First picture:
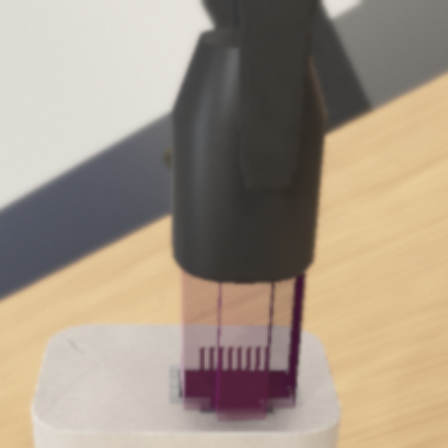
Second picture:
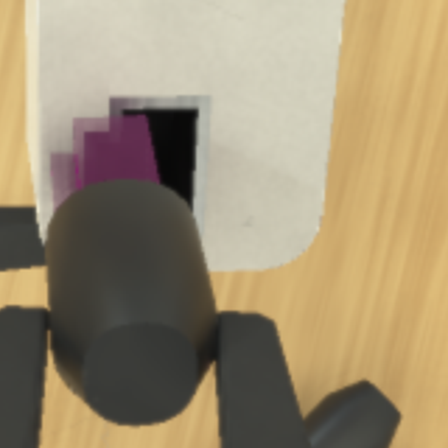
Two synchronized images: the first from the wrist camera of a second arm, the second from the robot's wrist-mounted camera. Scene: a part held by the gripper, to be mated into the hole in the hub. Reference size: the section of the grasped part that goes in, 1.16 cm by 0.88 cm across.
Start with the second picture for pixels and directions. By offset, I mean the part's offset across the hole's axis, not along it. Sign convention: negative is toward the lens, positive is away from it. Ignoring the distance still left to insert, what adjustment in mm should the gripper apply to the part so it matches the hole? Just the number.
1
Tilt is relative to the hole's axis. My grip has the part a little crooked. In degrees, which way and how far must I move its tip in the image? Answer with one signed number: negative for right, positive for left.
2°
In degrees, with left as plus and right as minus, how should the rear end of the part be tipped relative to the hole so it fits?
-2°
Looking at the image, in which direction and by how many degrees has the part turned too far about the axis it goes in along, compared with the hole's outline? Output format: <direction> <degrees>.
counterclockwise 3
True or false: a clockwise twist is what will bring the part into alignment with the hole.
True
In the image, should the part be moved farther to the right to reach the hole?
Yes
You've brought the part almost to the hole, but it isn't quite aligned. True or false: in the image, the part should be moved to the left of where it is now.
False
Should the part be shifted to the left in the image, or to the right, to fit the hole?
It should be shifted to the right.
